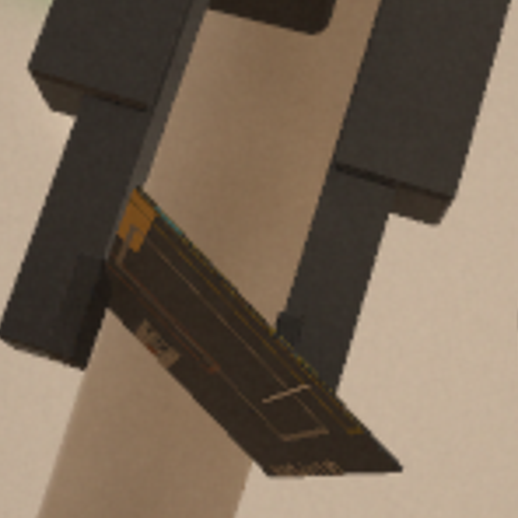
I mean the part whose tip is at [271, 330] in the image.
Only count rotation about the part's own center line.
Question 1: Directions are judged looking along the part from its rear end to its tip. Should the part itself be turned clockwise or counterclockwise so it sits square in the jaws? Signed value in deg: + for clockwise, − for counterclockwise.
28

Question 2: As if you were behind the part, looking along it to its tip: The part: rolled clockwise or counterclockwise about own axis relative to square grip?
counterclockwise
